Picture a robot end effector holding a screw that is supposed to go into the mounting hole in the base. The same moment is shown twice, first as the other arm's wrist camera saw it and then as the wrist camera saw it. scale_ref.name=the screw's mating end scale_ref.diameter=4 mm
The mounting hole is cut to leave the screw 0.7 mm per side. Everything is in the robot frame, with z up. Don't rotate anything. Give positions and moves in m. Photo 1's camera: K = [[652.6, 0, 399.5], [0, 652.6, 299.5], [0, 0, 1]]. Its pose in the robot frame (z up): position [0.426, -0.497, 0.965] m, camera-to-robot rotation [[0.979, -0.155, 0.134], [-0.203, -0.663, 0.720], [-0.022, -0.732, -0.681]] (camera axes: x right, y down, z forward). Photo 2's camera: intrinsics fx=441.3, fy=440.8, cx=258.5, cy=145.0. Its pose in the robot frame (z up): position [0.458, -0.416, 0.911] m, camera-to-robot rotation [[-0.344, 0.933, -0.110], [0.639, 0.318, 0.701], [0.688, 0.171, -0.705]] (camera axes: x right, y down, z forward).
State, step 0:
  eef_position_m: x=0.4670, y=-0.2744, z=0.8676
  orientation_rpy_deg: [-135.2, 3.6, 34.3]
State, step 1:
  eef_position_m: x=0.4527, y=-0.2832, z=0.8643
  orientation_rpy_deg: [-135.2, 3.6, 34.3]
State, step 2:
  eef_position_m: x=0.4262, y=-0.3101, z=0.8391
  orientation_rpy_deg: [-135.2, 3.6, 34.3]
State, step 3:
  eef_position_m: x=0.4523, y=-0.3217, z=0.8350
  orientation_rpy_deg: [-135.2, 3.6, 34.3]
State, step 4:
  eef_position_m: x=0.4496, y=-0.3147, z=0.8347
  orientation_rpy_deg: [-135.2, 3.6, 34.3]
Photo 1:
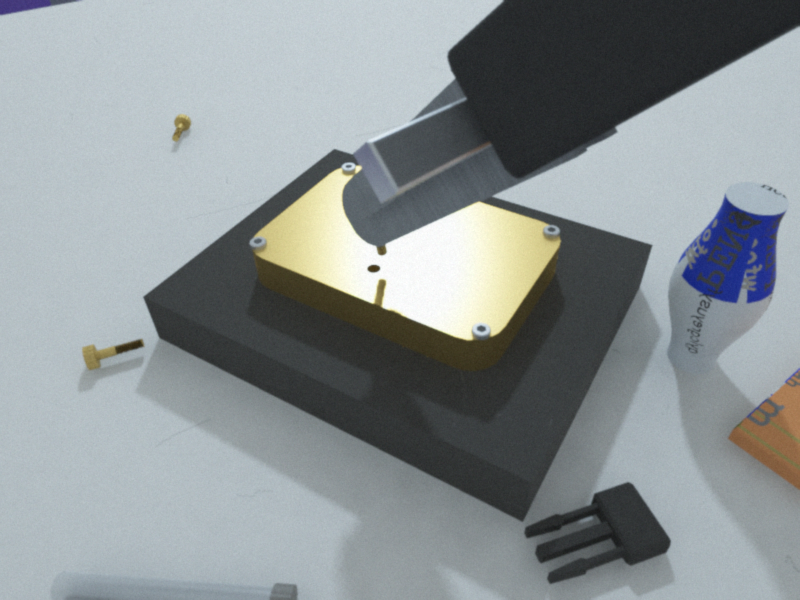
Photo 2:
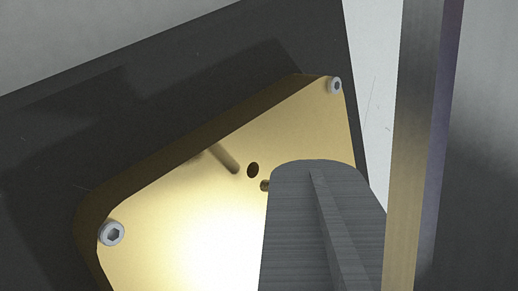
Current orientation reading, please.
[-135.2, 3.6, 34.3]

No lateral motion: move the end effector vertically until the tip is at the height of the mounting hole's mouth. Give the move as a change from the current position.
x=0.0000, y=0.0000, z=-0.0064

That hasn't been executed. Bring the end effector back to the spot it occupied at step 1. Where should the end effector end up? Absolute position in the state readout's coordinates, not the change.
x=0.4527, y=-0.2832, z=0.8643

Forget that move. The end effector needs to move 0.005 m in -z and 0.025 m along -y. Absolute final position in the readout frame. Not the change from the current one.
x=0.4496, y=-0.3397, z=0.8297
